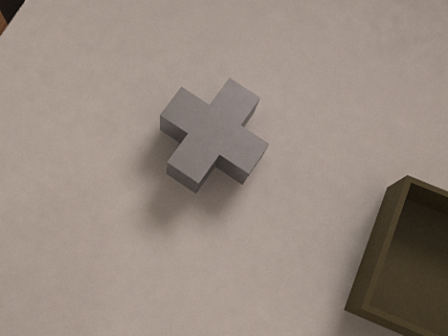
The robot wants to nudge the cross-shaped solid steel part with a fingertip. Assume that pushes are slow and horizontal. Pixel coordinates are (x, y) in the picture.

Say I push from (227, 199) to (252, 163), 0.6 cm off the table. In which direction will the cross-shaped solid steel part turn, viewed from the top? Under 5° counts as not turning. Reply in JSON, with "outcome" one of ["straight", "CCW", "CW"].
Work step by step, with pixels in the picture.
In the picture, it goes mostly up.
The center of mass is at (212, 136). Projected to the push's height, it's at (211, 140).
The push's line passes right of the center of mass.
Pushing up, right of the center of mass, turns it counterclockwise.
Answer: {"outcome": "CCW"}
